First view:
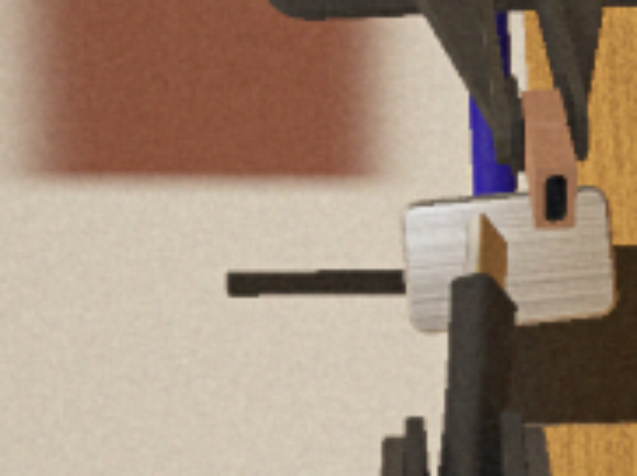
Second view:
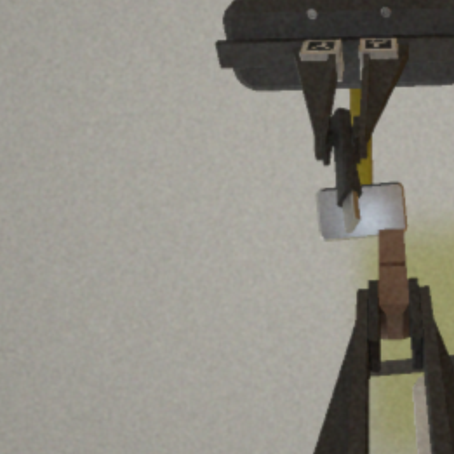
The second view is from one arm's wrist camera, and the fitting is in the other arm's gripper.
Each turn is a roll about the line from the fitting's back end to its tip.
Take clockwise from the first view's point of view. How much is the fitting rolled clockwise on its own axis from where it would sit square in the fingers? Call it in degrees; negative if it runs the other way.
-28

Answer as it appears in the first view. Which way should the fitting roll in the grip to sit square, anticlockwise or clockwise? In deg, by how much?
clockwise, 28 degrees
